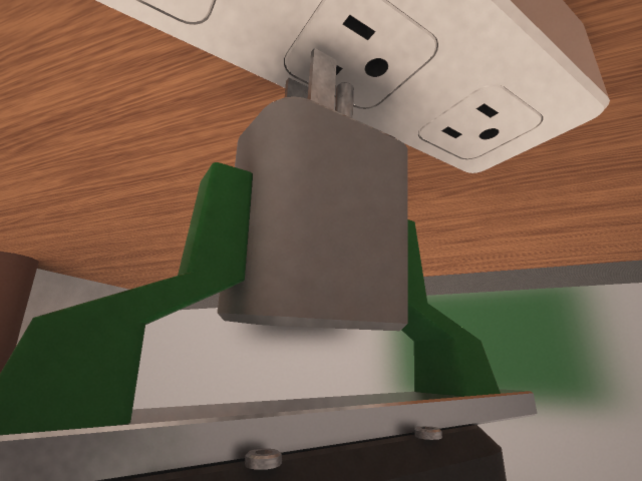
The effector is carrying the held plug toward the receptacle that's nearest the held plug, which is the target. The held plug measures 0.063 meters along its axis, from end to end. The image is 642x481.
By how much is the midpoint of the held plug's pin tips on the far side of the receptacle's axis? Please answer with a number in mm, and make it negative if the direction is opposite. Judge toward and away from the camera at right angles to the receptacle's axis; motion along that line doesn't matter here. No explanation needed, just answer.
4

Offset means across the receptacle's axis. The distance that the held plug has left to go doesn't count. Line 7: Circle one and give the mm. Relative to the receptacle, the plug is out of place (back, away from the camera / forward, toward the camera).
Back, away from the camera, 4 mm

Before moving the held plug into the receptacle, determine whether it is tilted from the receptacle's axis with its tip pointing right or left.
Right

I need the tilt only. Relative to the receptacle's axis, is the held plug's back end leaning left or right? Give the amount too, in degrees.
Left, 3.7°

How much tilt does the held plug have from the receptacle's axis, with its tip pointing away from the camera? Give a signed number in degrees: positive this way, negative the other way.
-6.3

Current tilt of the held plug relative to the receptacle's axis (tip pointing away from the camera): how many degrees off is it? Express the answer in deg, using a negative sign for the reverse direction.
-6.3

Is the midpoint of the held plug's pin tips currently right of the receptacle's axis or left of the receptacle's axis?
Left

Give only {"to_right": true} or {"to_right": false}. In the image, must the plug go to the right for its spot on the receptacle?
{"to_right": true}
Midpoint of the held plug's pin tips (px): [327, 77]
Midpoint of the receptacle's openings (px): [358, 57]
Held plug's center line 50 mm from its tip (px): [315, 268]
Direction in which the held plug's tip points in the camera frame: [0.06, -0.97, 0.22]
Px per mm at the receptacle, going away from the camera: 3.3
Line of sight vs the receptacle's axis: 43.0°
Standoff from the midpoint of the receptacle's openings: 2 mm
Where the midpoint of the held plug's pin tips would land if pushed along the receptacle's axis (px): [326, 70]
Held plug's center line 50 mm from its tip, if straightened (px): [328, 263]
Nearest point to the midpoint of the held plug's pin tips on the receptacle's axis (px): [359, 64]
